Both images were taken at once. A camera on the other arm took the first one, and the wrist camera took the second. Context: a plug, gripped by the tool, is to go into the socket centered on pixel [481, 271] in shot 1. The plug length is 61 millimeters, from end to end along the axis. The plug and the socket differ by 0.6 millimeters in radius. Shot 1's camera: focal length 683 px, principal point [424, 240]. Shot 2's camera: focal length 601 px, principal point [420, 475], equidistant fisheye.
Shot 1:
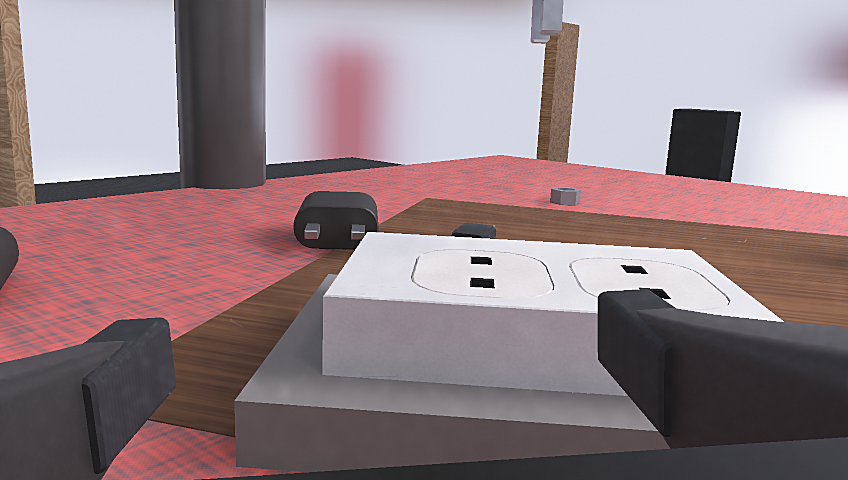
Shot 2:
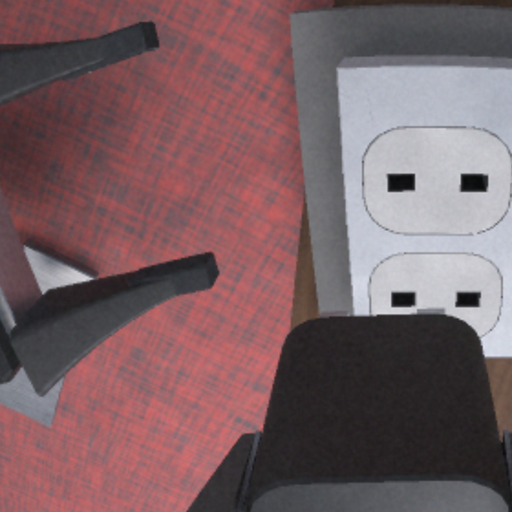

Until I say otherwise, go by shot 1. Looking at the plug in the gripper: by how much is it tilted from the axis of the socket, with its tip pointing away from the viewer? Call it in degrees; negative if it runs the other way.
-2

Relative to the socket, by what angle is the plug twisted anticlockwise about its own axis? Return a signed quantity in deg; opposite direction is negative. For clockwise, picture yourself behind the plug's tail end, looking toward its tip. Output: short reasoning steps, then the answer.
Across its tip, its midline runs from [535, 38] to [553, 38]
Matched to the socket, that would run from [535, 38] to [553, 38]
So it's rolled about 0°
Final answer: 0

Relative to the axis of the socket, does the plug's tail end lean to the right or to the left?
Left

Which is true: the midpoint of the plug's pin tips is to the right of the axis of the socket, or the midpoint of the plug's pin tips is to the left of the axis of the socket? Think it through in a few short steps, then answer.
Tip at [544, 38], socket at [481, 271]
Gap along the axis ≈ 59.4 mm
Pushed straight in, it lands at [524, 289]
Its miss has a component of 44.1 px to the right
Scale that way ≈ 3.92 px/mm
Offset = 44.1 / 3.92 = 11.2 mm
Final answer: Right

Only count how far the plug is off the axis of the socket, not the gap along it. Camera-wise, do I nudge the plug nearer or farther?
farther

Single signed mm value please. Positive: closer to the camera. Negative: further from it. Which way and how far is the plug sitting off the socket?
13.5
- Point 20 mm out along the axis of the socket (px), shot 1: [486, 197]
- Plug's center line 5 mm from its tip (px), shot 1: [545, 15]
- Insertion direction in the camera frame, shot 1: [-0.04, 0.97, 0.23]
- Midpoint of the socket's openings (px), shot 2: [437, 182]
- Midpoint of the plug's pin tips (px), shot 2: [383, 315]
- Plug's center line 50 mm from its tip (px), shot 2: [379, 475]
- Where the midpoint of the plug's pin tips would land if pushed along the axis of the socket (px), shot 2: [391, 213]
